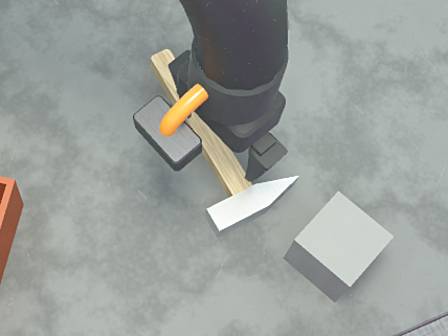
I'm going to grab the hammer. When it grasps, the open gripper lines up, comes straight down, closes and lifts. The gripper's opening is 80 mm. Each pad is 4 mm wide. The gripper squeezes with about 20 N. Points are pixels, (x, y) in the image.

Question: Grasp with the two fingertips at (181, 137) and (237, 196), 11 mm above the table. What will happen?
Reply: A finger hits the hammer on the way in.
